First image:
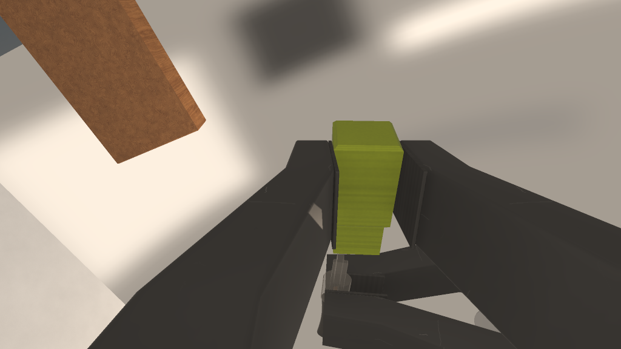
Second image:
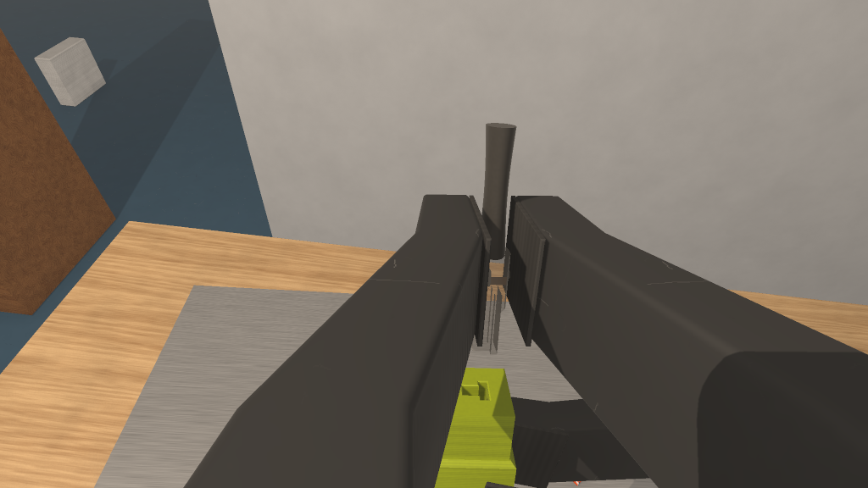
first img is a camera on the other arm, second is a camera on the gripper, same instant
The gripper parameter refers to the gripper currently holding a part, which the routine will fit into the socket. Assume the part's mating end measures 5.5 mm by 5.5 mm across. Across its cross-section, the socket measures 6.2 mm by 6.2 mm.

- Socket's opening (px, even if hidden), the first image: (354, 238)
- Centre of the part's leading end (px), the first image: (340, 257)
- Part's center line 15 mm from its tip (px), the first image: (336, 282)
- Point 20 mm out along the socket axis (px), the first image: (350, 273)
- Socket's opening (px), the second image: (475, 390)
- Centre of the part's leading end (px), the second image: (483, 348)
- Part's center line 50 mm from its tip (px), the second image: (500, 134)
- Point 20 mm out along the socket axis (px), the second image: (481, 319)
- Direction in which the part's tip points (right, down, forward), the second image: [-0.02, 0.94, 0.35]
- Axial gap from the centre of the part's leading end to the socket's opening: 9 mm
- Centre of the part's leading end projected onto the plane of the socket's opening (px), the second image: (480, 377)
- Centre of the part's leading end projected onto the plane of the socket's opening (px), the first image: (342, 240)

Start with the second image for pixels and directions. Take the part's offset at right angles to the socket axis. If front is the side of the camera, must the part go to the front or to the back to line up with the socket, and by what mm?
To the front, 5 mm.

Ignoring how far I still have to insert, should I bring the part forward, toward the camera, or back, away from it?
I should bring it forward.

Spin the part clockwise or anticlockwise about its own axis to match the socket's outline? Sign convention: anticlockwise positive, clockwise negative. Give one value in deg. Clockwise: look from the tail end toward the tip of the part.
-2

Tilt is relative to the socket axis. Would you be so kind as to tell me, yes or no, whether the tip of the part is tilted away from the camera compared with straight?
No

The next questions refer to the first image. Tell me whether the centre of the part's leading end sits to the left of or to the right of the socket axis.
Left

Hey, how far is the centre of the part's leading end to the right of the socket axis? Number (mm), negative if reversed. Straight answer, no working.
-4

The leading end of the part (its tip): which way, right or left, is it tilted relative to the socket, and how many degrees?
Right, 4°

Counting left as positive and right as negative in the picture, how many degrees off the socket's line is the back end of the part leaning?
4°
